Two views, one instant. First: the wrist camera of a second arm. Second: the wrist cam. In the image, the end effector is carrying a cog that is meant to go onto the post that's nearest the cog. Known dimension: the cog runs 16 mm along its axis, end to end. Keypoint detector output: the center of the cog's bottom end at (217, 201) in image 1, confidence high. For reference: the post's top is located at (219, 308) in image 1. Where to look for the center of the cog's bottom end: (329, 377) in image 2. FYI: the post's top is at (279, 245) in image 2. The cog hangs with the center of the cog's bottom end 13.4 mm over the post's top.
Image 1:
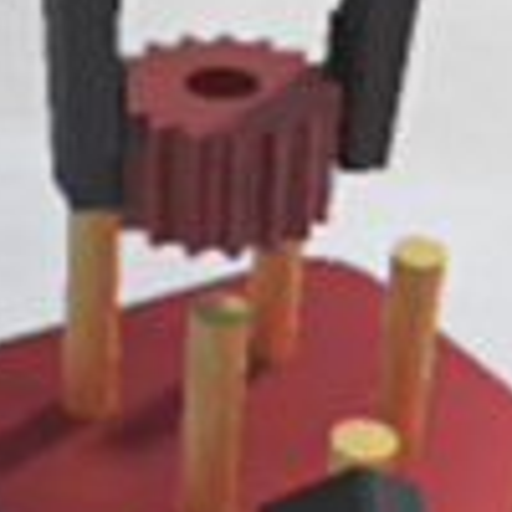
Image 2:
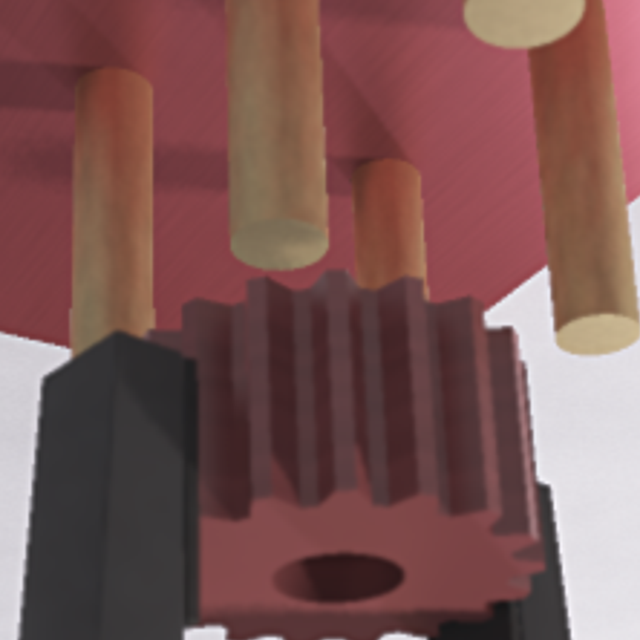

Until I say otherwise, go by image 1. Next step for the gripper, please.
Move the cog 1.3 mm right and 4.4 mm toward the camera. Then slide it straight on.

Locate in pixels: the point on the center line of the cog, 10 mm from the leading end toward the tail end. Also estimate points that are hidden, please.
(220, 130)

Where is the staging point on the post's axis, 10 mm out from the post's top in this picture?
(224, 242)

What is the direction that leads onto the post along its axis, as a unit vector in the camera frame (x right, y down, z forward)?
[-0.06, 0.77, 0.63]

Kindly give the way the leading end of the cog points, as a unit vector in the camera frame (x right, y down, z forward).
[-0.03, 0.79, 0.62]

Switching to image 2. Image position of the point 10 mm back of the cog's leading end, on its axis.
(334, 497)

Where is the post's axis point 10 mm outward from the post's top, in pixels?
(283, 357)

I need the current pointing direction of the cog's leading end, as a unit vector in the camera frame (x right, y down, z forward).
[-0.06, -0.92, 0.38]

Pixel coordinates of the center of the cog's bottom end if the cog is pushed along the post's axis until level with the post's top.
(323, 223)

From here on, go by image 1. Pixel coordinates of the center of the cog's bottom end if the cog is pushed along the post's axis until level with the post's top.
(211, 290)
